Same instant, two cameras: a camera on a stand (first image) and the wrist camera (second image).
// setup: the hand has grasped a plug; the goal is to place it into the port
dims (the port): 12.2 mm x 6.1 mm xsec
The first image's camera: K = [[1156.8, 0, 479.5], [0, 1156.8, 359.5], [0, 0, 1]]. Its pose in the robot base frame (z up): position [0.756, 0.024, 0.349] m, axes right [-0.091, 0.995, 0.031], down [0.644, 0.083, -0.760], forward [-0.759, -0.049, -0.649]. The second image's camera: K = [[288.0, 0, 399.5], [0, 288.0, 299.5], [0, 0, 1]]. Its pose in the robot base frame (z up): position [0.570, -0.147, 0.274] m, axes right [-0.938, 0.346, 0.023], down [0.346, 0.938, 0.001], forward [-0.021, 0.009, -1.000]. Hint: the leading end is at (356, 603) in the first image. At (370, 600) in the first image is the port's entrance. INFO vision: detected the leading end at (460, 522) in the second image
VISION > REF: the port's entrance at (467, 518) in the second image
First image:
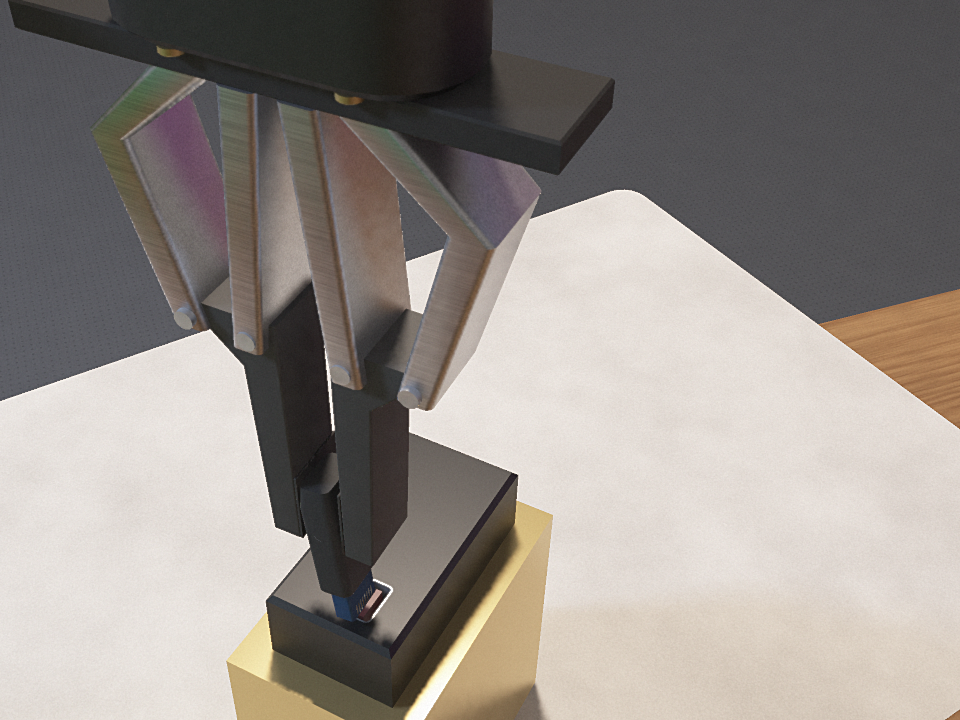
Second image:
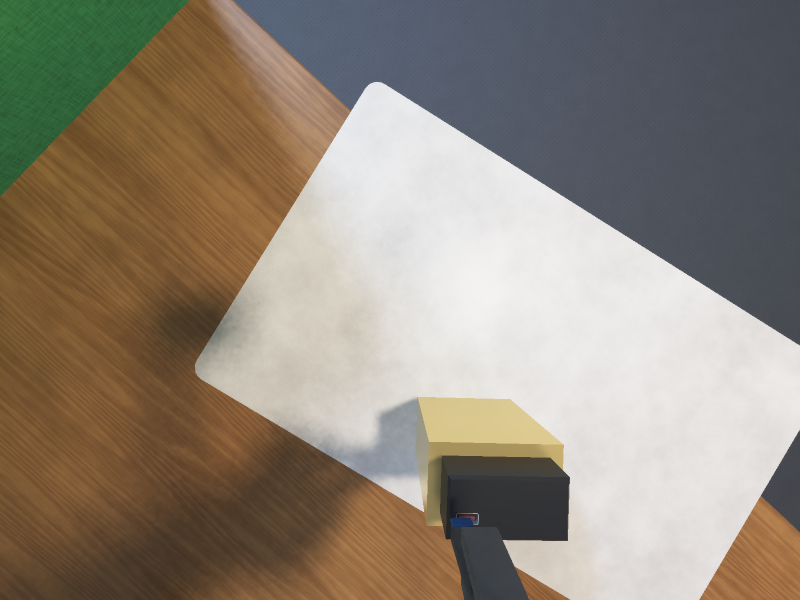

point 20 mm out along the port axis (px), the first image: (367, 549)
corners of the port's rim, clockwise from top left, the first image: (372, 579), (392, 588), (367, 622), (347, 613)
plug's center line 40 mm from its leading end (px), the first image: (330, 486)
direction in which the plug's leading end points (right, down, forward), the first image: [0.09, 0.80, 0.60]
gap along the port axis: 4.0 mm
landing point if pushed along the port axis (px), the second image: (459, 517)
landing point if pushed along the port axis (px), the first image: (356, 613)
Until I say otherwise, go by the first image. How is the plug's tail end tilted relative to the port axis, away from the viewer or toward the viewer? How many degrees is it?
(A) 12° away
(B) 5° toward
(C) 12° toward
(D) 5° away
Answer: D
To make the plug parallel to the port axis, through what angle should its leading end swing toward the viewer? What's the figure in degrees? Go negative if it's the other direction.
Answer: -5
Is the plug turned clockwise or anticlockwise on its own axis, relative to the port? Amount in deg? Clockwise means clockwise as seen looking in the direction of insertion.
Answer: anticlockwise, 2°
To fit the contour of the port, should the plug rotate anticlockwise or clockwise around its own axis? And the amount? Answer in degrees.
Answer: clockwise, 2°
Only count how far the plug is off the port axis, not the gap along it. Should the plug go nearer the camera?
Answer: No
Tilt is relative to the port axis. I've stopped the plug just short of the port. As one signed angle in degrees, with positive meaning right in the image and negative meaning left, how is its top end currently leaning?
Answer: -6°
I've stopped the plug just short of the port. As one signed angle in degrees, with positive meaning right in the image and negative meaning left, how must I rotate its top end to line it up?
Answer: 6°
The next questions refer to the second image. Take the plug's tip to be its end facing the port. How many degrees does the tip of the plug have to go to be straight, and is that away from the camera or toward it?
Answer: 7°, toward the camera
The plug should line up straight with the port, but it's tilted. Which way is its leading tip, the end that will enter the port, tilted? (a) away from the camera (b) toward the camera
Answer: a
